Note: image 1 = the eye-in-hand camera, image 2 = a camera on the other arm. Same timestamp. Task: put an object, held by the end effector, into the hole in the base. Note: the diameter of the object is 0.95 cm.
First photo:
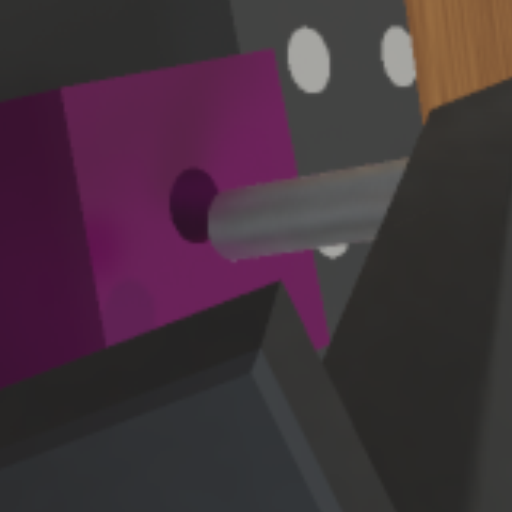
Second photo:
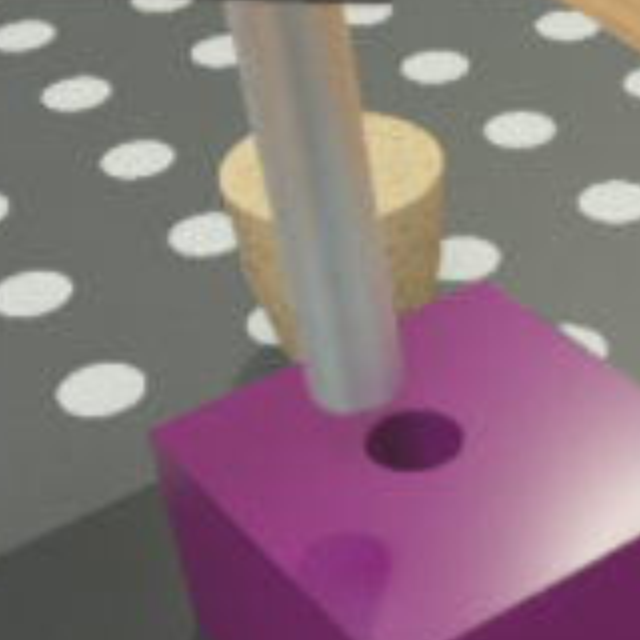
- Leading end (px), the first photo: (227, 225)
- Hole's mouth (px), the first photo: (195, 205)
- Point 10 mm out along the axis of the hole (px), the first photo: (248, 196)
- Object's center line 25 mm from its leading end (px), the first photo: (368, 202)
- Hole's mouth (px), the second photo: (414, 440)
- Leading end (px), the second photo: (358, 390)
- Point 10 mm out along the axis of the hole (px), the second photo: (406, 363)
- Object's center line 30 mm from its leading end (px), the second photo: (304, 107)
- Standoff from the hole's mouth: 11.7 mm
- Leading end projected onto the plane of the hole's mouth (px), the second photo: (370, 481)
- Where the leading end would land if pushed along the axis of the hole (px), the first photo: (163, 235)

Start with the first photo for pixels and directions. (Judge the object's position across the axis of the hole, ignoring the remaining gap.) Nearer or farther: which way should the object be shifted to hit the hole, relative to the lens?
Farther

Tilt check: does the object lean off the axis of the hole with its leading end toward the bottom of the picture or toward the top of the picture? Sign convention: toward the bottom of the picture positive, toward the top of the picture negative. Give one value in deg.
0

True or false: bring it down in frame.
False

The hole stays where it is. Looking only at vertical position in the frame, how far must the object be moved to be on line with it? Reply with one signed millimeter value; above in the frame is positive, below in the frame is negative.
+3.4 mm

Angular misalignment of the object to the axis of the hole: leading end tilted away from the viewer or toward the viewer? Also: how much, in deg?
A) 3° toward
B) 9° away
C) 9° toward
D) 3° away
D

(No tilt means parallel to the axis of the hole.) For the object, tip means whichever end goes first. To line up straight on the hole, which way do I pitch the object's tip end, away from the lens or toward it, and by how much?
Toward the lens, 3°

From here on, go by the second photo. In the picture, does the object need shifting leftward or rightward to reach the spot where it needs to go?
It needs shifting rightward.

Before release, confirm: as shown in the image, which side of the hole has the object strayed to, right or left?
Left
